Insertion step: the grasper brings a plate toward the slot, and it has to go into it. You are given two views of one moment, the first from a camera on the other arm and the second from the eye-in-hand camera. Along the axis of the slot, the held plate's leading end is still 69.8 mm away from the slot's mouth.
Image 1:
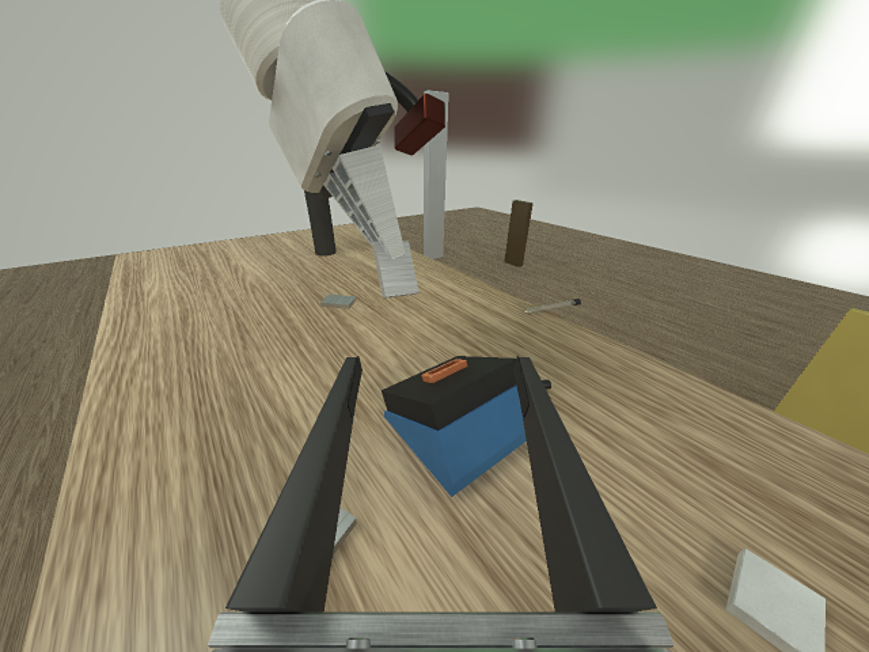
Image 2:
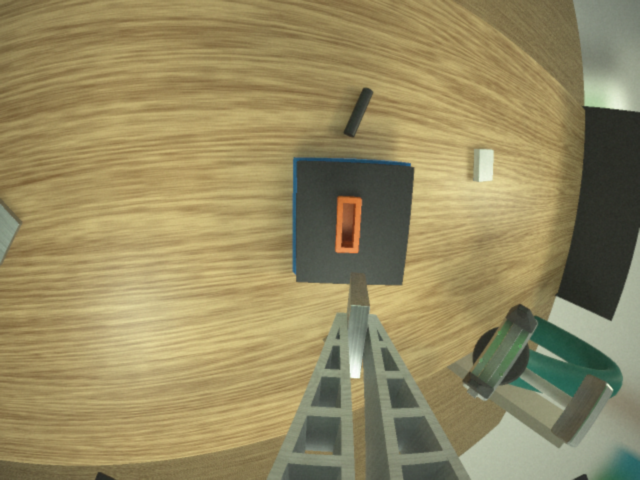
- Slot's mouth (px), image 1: (444, 367)
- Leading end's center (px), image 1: (401, 295)
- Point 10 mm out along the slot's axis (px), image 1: (440, 356)
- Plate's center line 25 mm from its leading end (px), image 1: (395, 265)
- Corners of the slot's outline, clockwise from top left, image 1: (426, 373), (454, 360), (460, 361), (432, 374)
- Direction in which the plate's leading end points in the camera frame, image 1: [0.20, 0.98, -0.02]
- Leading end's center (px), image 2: (354, 301)
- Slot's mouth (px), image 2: (348, 225)
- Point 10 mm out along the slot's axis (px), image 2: (349, 229)
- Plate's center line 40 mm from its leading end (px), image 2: (355, 339)
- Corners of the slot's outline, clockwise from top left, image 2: (343, 202), (356, 203), (353, 248), (341, 247)
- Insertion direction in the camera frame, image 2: [0.04, -0.29, 0.96]
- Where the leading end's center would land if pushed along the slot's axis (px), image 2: (347, 254)
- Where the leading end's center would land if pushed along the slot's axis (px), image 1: (424, 376)

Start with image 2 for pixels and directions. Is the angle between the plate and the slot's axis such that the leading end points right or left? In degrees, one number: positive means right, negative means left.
+2

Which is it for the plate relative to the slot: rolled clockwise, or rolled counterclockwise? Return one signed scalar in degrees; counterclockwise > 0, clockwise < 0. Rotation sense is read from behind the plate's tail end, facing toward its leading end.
-2

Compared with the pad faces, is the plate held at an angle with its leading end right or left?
Right

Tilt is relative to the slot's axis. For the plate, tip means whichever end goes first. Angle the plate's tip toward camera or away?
toward

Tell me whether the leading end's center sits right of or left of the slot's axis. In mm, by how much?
Left, 4.1 mm

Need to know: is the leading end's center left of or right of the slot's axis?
Left

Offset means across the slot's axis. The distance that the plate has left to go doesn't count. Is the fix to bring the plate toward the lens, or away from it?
Toward the lens, 20.8 mm.

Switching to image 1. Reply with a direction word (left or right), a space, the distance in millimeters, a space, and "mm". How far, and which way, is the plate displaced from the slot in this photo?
left 17.9 mm

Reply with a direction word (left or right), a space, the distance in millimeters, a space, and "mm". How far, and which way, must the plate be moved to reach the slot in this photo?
right 17.9 mm
